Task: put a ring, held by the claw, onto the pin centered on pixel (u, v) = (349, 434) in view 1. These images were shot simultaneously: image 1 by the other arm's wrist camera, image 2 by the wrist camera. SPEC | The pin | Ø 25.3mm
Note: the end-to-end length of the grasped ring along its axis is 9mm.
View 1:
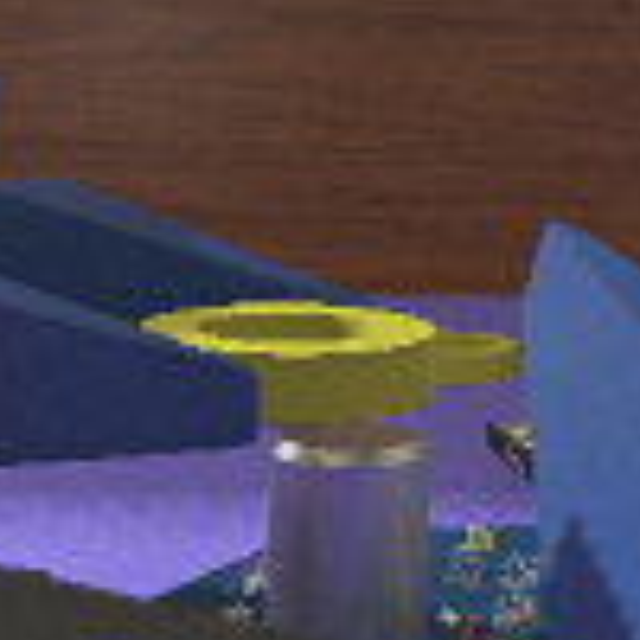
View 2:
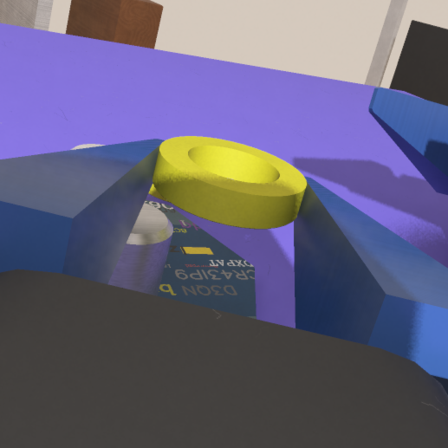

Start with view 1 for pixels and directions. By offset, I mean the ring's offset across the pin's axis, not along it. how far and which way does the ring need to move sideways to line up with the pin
9.6 mm right

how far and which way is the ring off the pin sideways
9.6 mm left

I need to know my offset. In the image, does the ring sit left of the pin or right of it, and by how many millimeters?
Left of it, 9.6 mm

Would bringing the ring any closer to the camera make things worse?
Yes
